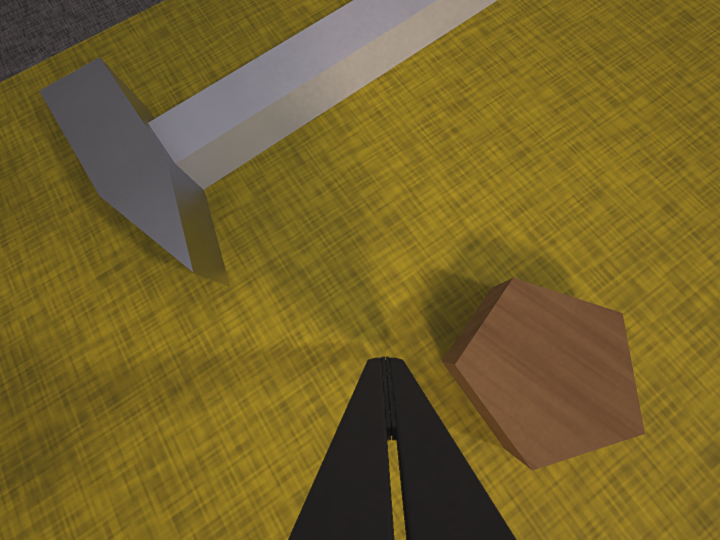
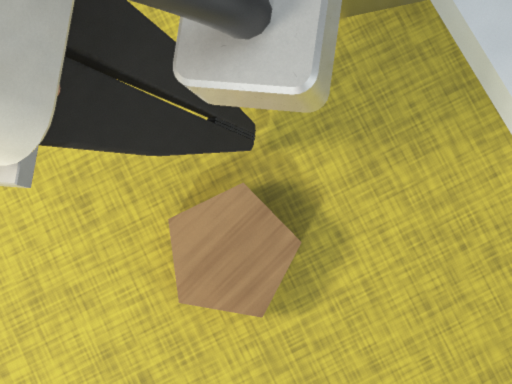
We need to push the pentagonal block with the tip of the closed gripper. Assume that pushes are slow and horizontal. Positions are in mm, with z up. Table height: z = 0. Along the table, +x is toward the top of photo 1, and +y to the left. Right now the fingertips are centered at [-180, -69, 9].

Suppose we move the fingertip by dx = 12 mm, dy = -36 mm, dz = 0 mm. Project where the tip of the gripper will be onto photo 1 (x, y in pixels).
[480, 327]

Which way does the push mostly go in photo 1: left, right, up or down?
right

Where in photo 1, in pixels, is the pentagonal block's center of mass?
[536, 365]

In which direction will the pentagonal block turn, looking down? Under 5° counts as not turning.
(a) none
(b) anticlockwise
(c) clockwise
c

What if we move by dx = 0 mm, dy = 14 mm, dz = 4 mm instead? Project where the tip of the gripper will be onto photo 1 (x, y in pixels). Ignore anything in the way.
[347, 362]

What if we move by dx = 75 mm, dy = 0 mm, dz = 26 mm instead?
[384, 141]

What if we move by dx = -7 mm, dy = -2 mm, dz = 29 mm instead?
[398, 397]
